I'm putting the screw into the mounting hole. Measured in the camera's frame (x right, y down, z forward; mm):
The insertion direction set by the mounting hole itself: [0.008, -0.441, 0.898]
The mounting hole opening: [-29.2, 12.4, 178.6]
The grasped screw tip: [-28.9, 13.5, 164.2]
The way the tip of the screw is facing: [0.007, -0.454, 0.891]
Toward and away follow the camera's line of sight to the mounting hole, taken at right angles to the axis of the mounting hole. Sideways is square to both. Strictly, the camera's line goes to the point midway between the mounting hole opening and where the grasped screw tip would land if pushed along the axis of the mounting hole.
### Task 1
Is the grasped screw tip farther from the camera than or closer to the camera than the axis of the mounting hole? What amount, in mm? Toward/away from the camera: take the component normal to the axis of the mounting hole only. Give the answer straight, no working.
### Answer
closer, 5 mm
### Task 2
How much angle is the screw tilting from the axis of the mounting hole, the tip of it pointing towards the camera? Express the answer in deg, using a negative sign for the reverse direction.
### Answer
1
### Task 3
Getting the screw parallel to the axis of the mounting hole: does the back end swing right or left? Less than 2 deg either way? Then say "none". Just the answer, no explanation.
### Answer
none
